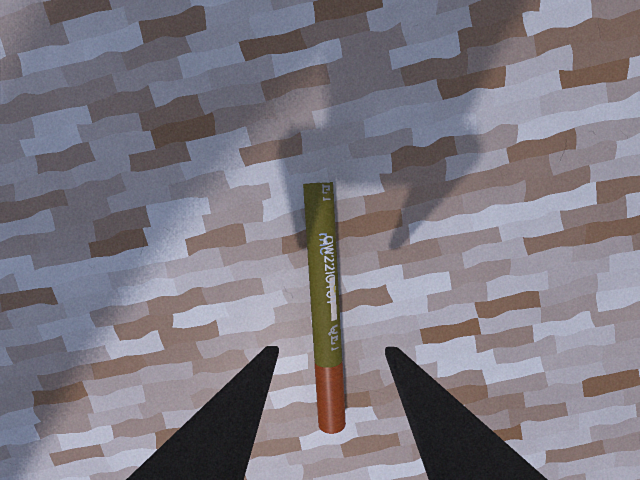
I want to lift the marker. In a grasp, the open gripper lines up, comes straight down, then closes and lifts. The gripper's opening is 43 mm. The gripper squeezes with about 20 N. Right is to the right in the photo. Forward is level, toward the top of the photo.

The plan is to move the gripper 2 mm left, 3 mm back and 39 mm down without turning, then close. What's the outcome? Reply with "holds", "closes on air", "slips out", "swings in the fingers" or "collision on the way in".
closes on air

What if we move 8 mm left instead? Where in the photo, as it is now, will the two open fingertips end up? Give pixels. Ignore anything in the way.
(258, 350) and (364, 351)

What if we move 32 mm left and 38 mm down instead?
(228, 315) and (309, 316)

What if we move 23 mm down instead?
(285, 327) and (376, 327)

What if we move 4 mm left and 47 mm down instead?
(283, 309) and (361, 309)

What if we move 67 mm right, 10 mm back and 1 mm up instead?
(443, 376) and (551, 377)
